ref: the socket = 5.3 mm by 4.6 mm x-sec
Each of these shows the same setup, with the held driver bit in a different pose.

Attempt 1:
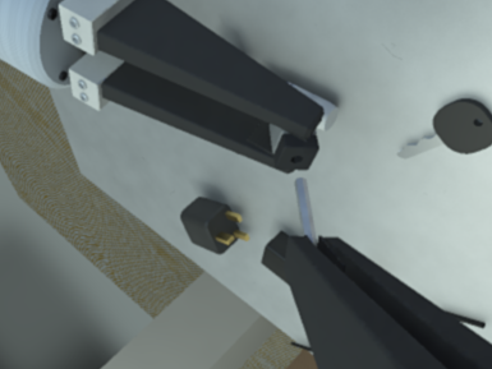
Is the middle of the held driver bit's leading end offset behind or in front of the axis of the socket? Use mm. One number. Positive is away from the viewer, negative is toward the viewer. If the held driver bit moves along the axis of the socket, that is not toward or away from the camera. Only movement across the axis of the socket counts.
0.0
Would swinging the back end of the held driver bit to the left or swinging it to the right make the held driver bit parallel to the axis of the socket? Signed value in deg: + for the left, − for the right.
0
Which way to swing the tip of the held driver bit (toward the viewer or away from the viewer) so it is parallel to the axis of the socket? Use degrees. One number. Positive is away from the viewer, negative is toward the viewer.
0
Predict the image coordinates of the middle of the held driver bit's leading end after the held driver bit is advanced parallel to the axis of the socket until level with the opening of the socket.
(296, 159)
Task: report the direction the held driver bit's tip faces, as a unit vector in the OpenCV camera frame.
[-0.01, -0.88, 0.48]

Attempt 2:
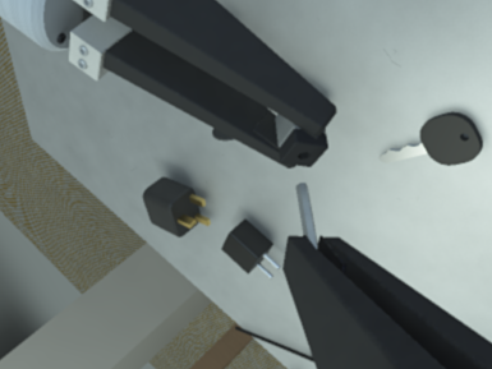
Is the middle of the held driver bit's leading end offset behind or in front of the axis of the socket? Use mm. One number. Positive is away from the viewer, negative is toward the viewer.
3.8
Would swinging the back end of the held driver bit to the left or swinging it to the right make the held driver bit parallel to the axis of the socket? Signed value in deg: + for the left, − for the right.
2
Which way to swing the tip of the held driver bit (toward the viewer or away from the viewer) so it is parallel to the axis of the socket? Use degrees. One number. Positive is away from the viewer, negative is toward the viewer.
-10
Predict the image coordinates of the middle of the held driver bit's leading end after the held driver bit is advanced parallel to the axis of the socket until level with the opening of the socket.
(298, 161)
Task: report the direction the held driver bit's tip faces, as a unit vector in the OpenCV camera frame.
[0.02, -0.81, 0.59]

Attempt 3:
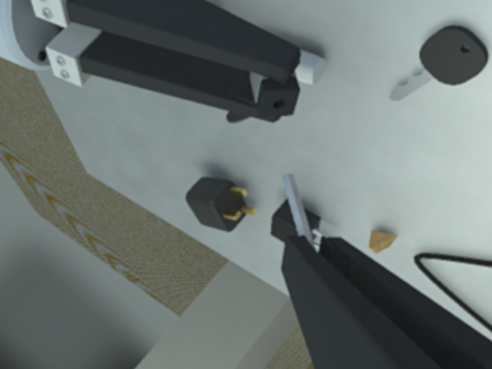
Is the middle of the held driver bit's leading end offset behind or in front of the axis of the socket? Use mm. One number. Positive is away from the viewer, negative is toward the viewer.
7.5
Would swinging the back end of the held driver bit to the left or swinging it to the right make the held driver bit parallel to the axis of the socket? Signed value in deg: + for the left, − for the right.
2
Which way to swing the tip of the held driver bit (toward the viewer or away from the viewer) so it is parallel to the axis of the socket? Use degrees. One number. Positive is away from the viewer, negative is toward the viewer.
11
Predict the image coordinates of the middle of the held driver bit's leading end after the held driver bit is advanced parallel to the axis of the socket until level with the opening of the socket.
(273, 118)
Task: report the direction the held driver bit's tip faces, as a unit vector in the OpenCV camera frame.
[-0.18, -0.93, 0.33]

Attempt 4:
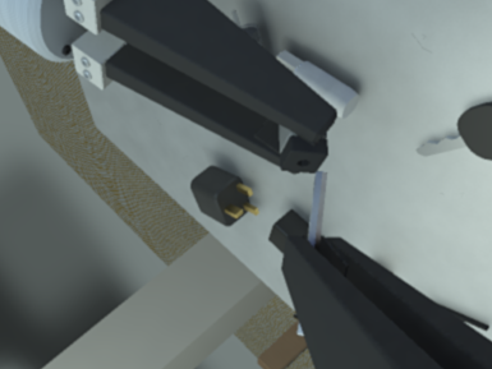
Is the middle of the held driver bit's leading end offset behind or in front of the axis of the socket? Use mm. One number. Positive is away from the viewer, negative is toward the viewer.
1.9
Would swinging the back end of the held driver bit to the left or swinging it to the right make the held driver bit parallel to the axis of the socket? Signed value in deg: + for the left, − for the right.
-8
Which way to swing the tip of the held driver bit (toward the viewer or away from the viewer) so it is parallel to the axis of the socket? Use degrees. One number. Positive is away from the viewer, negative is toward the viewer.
7
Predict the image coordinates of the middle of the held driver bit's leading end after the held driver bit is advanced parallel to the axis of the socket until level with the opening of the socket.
(320, 164)
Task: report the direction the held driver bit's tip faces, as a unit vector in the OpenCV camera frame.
[0.17, -0.96, 0.23]

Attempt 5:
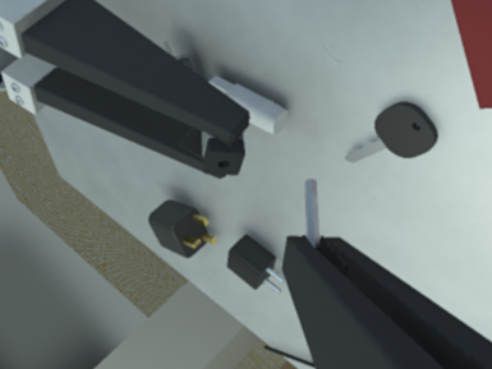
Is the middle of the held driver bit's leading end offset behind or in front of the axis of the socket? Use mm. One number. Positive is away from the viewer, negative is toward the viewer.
10.8
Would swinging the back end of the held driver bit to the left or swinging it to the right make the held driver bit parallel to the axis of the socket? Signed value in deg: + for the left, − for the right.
-6
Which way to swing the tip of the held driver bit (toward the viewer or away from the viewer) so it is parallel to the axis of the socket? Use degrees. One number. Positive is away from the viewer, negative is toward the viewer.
-3
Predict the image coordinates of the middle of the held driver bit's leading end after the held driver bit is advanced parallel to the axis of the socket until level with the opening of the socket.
(308, 168)
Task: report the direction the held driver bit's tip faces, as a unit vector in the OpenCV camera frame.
[0.11, -0.86, 0.50]

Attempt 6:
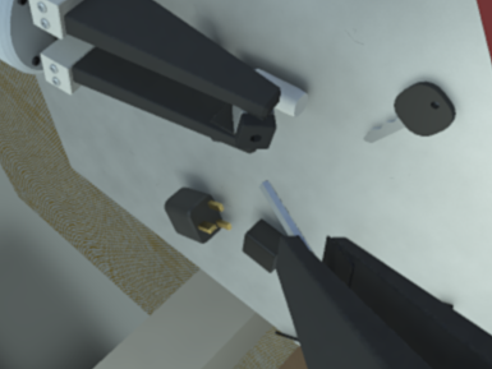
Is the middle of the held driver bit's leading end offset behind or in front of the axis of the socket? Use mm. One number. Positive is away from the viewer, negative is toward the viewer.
-4.0
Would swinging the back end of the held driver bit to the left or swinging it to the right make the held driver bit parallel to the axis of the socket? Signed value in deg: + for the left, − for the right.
22
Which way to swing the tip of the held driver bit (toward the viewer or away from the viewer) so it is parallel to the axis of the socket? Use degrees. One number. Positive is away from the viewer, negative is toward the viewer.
9
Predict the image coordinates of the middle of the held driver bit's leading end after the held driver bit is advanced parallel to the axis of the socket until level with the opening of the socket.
(257, 132)
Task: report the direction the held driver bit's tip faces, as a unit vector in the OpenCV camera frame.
[-0.41, -0.82, 0.39]

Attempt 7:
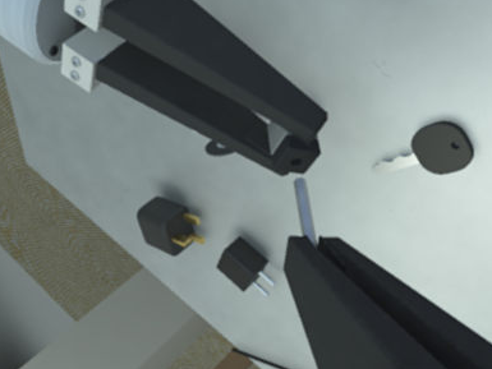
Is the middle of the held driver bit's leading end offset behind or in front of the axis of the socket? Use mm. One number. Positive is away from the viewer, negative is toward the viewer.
0.2
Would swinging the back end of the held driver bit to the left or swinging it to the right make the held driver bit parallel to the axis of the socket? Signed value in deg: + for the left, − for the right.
0
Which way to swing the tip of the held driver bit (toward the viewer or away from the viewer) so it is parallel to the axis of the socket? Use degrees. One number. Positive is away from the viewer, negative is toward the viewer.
0
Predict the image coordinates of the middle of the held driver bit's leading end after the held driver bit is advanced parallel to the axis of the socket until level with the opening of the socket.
(296, 162)
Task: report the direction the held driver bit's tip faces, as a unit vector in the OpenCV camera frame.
[-0.02, -0.87, 0.49]
